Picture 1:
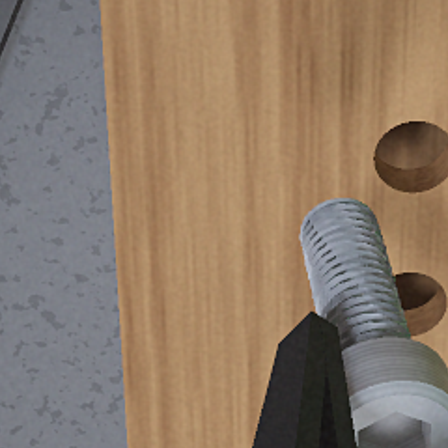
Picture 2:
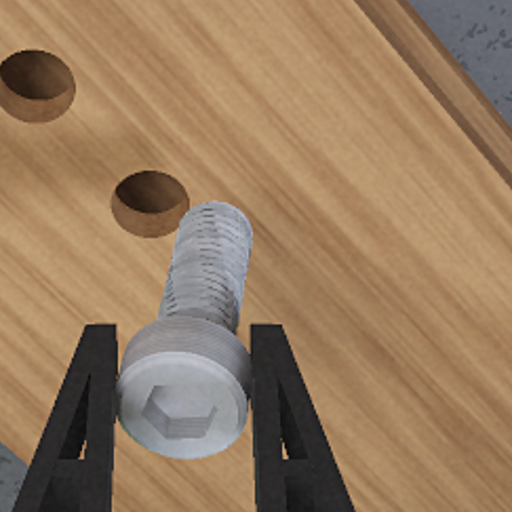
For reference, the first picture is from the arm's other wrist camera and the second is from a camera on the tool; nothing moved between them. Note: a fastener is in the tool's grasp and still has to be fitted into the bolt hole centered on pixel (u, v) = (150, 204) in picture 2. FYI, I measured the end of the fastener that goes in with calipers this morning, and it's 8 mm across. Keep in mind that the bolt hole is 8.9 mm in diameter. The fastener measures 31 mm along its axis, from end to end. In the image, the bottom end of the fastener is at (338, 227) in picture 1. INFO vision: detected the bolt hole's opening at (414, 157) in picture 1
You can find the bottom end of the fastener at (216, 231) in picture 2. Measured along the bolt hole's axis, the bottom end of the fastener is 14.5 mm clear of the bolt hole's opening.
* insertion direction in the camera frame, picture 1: [-0.10, -0.49, 0.87]

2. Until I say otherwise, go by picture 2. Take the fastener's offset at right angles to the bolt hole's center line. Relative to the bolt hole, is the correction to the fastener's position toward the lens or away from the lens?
Away from the lens

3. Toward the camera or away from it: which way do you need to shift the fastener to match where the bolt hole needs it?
Away

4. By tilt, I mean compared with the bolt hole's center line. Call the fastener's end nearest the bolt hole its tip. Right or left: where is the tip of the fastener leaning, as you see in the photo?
right

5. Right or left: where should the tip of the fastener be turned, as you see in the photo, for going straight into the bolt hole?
left
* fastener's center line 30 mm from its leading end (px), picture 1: (392, 438)
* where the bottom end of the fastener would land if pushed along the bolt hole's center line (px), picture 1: (330, 156)
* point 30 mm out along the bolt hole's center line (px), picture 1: (447, 318)
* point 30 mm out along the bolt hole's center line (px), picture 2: (145, 363)
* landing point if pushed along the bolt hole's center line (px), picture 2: (214, 161)

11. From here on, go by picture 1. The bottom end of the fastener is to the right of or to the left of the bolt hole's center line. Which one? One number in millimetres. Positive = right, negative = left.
-8.9

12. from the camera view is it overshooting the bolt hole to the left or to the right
to the left

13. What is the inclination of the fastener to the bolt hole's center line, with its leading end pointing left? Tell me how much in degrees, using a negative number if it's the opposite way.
5

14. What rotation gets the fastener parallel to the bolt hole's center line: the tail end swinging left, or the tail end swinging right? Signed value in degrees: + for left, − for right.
5
